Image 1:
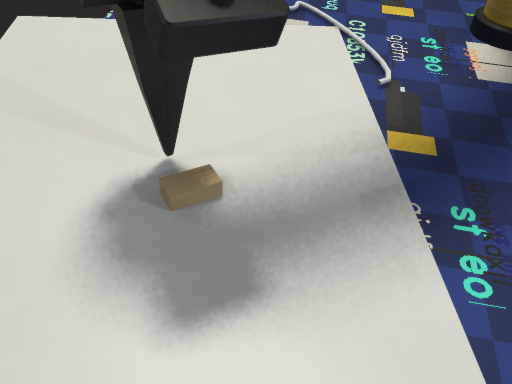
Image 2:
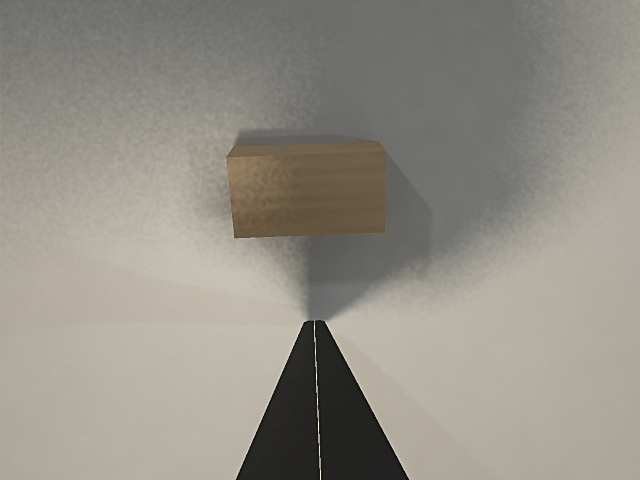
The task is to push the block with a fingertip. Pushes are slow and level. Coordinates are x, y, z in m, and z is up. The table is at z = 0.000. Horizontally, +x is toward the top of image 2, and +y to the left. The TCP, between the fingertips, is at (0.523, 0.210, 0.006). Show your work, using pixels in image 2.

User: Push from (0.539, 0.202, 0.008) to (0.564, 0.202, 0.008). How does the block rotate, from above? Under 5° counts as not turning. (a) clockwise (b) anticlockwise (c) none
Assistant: Center of mass: (307, 188)
Path: (344, 282) to (343, 200)
Looking along the push, its line passes 0.009 m right of the center of mass.
Pushing on the right turns it counterclockwise.
Answer: b
